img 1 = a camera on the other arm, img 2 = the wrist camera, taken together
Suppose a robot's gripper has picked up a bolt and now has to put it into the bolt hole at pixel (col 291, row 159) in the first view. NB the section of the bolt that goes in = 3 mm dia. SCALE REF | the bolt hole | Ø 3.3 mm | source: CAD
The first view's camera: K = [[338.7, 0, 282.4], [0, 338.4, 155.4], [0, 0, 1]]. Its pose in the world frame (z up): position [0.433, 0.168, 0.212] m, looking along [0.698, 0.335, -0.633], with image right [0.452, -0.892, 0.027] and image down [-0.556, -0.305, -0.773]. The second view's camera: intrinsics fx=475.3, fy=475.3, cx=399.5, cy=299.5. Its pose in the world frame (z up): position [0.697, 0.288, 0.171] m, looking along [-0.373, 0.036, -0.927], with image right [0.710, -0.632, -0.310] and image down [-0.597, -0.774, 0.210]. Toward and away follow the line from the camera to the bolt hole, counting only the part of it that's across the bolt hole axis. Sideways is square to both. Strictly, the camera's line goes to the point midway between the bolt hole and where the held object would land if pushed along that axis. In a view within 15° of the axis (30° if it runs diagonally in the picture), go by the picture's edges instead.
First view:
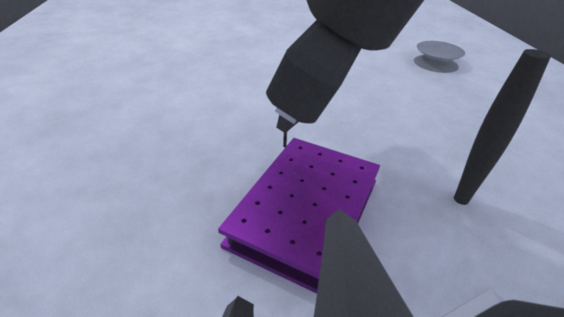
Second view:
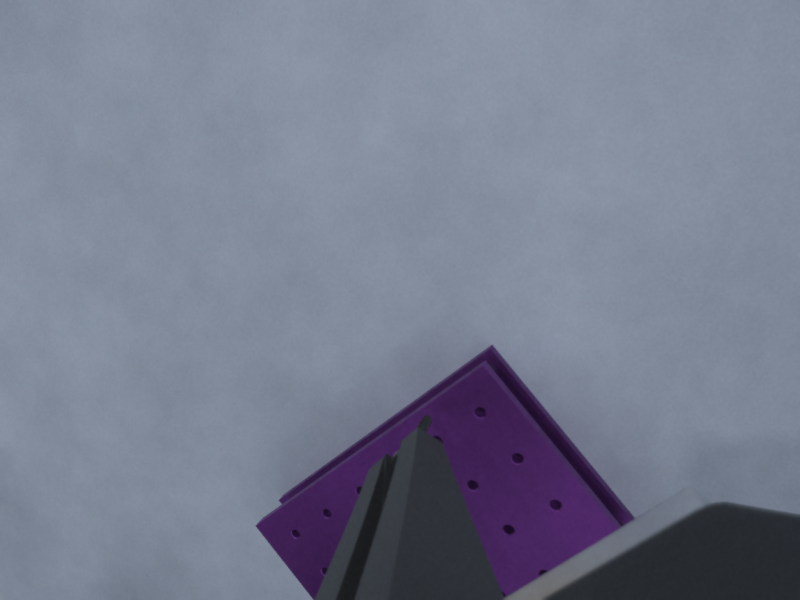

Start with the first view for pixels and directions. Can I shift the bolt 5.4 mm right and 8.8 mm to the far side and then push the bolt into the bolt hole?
Not yet. That move goes the wrong way. Shift the bolt 5.4 mm right and 8.8 mm to the near side. Then guide it straight in.
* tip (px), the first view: (284, 146)
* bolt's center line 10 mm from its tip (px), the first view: (285, 136)
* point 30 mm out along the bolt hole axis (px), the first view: (292, 128)
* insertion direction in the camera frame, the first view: [-0.03, 0.77, 0.63]
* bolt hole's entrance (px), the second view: (436, 441)
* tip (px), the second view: (427, 419)
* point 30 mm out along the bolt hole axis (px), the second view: (408, 498)
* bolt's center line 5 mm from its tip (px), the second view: (423, 427)
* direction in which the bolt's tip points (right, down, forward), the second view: [0.31, -0.21, 0.93]
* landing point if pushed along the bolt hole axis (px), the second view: (432, 410)
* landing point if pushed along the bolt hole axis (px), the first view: (284, 152)
